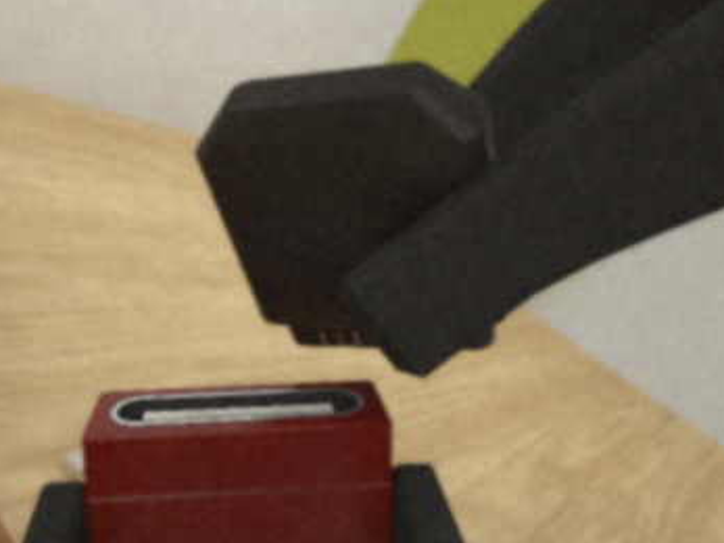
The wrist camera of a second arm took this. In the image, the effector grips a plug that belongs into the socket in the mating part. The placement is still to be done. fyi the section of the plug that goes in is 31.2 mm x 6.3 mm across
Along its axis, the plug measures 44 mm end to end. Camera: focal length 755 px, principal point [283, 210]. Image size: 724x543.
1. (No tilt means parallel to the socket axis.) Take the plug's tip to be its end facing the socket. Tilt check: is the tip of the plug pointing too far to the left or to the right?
right
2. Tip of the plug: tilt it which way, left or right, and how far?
13° to the left
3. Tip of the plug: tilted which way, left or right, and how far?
13° to the right
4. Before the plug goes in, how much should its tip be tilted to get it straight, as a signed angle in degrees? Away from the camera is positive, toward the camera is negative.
-27°
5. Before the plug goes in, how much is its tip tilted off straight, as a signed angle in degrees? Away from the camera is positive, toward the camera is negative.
+27°
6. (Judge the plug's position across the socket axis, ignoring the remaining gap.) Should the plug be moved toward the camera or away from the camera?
toward the camera
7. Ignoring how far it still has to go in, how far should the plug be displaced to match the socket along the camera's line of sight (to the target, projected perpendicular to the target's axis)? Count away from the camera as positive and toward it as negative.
-16.2 mm
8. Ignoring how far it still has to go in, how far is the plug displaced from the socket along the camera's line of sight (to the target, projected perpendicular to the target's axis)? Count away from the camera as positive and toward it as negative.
+16.2 mm
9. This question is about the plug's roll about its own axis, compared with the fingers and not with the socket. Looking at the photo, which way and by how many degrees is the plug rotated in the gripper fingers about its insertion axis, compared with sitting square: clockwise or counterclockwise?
clockwise, 27°
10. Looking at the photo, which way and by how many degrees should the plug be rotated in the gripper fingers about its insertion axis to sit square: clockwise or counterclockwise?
counterclockwise, 27°
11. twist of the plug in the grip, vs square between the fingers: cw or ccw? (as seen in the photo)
cw
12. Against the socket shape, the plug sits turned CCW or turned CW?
CW
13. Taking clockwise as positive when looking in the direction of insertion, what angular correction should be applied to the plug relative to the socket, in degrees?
-23°
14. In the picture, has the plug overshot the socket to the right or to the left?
It has overshot to the right.
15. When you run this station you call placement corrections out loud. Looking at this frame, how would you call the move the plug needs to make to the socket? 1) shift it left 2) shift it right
1
